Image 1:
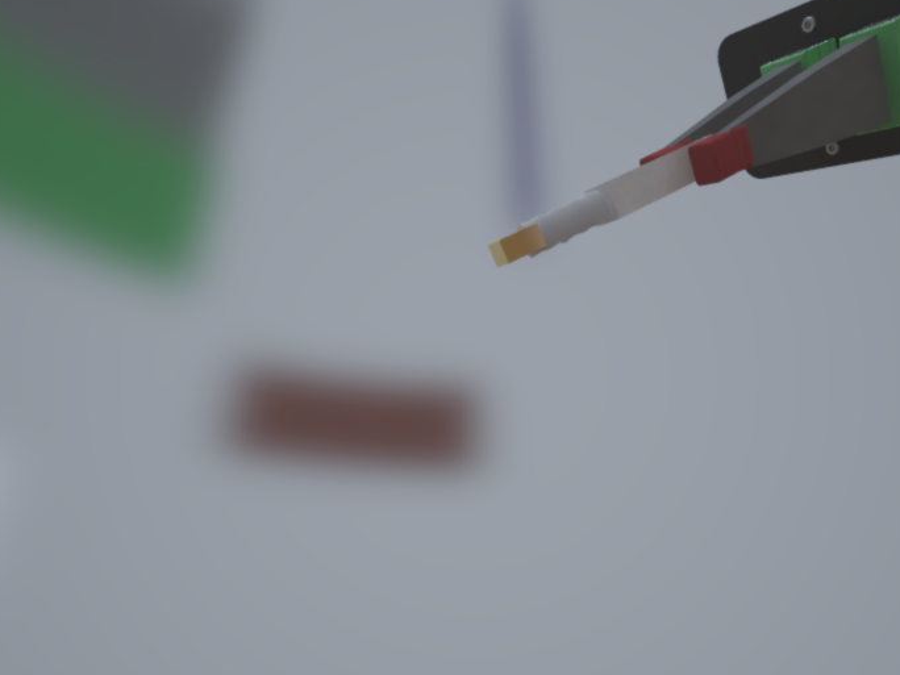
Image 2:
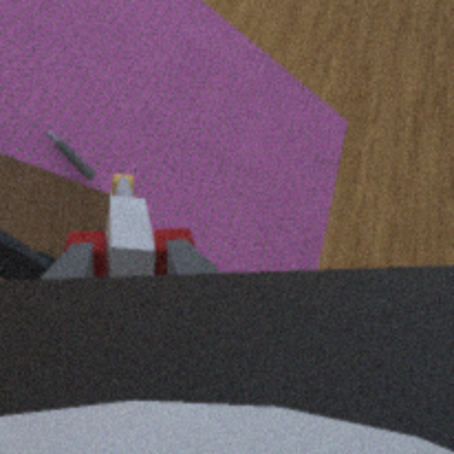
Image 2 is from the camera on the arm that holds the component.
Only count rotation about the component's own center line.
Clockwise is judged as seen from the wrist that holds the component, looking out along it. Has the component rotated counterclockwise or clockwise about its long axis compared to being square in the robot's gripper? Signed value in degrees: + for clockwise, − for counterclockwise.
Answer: 8
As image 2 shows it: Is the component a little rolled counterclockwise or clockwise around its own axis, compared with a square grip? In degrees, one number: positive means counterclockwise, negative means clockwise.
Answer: -8
